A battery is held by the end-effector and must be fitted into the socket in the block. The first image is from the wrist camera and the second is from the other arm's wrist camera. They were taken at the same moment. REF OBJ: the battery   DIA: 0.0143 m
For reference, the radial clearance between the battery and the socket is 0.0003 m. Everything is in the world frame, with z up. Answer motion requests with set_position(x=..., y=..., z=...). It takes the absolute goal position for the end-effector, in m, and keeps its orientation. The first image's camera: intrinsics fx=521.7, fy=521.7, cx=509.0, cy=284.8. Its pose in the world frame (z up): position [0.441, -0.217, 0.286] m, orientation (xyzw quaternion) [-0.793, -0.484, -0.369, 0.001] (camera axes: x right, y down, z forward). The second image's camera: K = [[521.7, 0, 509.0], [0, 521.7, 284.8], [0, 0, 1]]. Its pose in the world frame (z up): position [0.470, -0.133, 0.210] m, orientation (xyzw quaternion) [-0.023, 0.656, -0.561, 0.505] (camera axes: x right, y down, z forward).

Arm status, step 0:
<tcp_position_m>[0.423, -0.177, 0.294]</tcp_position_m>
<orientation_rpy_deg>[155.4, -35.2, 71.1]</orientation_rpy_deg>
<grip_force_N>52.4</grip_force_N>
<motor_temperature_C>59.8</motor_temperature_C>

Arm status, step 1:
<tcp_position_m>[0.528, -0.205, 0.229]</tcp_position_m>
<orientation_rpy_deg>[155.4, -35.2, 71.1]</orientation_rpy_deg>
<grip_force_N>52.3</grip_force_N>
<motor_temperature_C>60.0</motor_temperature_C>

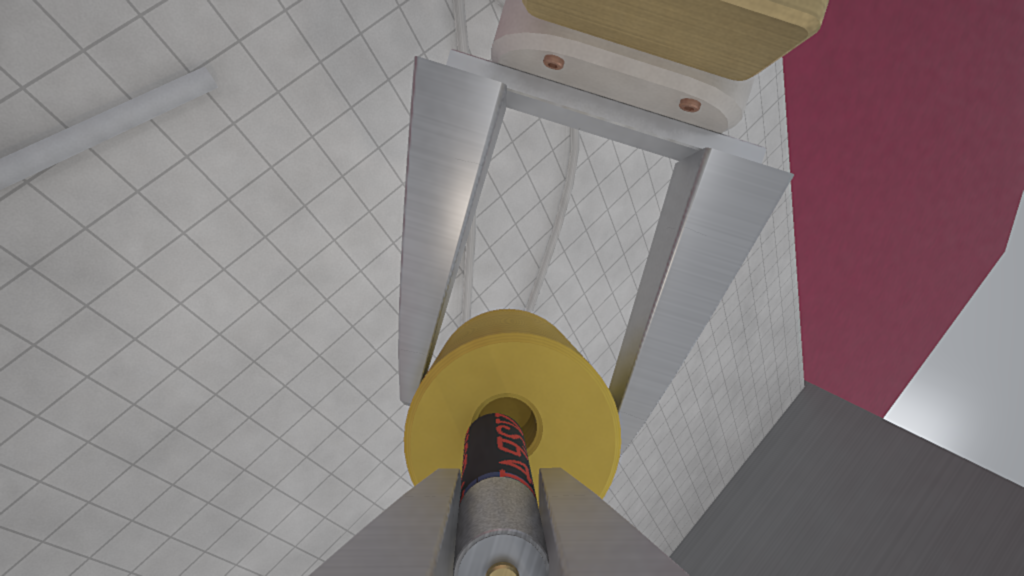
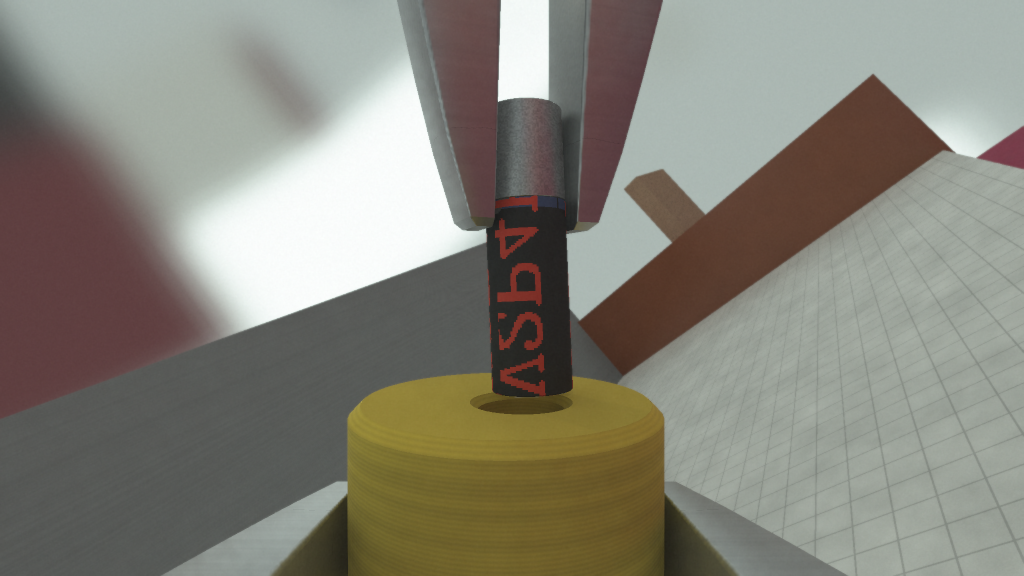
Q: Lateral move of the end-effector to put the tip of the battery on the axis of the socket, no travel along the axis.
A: set_position(x=0.527, y=-0.201, z=0.230)
